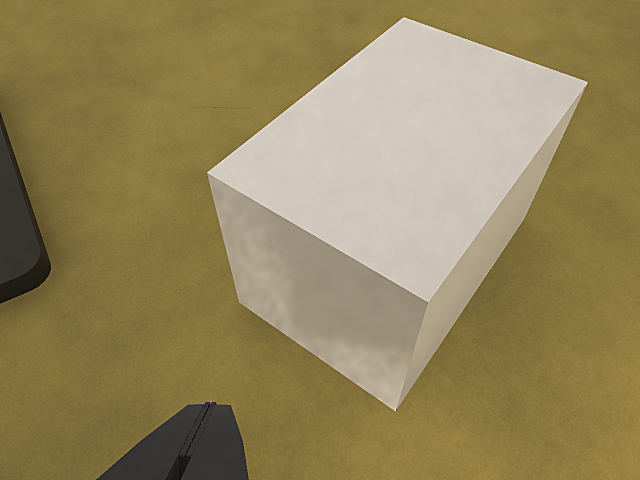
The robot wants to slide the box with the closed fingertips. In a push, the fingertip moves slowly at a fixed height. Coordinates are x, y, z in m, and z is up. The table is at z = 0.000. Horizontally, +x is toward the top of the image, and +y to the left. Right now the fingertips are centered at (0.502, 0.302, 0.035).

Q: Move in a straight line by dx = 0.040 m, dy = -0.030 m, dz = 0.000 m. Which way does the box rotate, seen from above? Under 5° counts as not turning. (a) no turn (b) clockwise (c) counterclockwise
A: a

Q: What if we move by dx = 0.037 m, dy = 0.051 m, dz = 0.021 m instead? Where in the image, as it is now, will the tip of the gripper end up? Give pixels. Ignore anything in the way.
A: (23, 248)

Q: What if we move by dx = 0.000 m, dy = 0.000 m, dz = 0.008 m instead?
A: (205, 403)

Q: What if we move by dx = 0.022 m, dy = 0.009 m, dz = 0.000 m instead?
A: (191, 336)

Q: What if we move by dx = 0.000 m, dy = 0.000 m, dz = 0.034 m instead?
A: (181, 354)
